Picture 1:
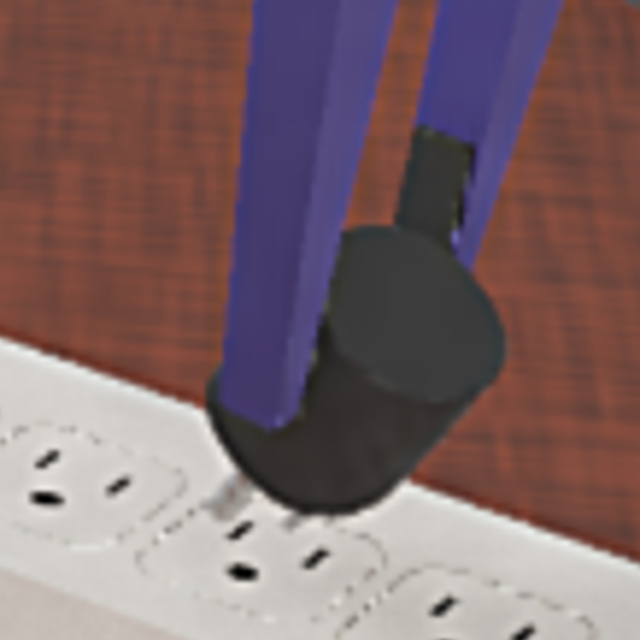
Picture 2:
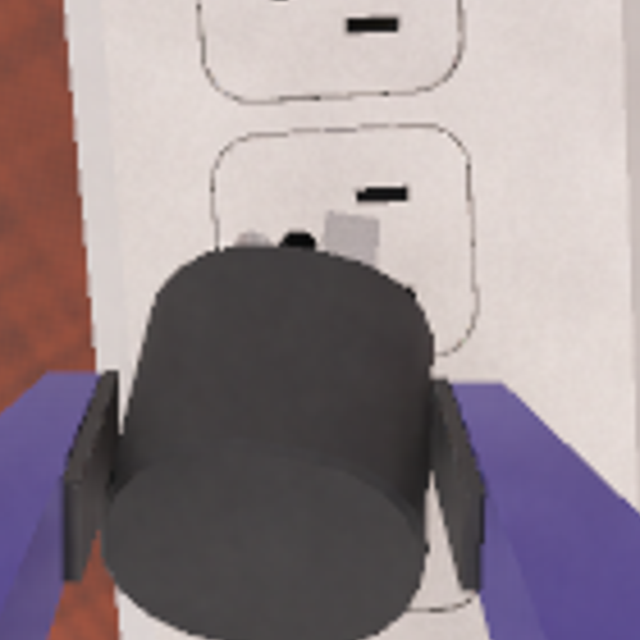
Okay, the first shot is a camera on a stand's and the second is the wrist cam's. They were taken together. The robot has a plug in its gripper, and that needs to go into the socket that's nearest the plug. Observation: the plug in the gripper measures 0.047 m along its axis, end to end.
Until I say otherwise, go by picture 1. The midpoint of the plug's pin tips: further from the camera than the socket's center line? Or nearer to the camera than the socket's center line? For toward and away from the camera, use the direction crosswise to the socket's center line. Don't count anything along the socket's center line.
nearer

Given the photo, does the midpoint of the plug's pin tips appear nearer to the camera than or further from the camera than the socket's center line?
nearer

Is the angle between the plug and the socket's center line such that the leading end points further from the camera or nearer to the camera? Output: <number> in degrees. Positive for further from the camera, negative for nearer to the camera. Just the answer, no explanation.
+18.2

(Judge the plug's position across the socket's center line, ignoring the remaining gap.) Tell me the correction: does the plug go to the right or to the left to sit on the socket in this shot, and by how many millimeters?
To the right, 3.6 millimeters

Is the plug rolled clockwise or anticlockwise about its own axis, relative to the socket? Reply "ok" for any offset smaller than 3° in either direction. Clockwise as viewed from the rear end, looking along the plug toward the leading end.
clockwise

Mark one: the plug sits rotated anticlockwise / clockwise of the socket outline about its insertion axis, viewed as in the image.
clockwise

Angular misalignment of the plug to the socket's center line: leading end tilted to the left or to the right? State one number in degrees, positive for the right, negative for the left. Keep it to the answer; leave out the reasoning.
-22.9

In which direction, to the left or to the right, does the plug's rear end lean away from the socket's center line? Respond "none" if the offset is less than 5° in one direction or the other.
right
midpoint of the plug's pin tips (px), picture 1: [245, 500]
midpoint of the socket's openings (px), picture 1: [261, 557]
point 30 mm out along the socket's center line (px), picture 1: [288, 381]
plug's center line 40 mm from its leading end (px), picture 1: [382, 339]
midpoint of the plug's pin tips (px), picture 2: [302, 252]
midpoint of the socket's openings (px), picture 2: [344, 247]
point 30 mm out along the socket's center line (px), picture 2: [346, 294]
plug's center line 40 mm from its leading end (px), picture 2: [267, 501]
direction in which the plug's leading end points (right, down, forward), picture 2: [0.11, -0.62, 0.78]
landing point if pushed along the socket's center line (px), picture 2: [304, 236]
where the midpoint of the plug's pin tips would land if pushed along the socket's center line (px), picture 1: [235, 566]
